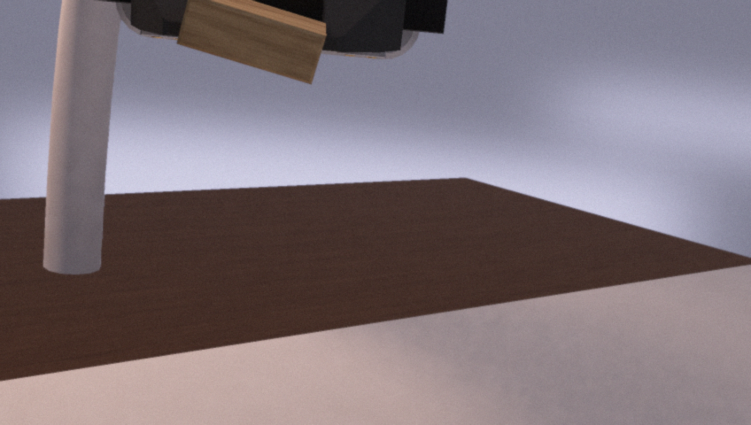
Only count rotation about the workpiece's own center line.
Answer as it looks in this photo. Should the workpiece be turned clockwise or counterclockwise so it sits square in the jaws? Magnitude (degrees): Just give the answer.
counterclockwise, 11.8°

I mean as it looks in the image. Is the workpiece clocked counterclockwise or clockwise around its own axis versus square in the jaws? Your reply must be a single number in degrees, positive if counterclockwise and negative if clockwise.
-11.8

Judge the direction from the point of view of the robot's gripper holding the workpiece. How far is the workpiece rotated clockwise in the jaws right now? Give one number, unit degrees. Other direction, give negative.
-11.8
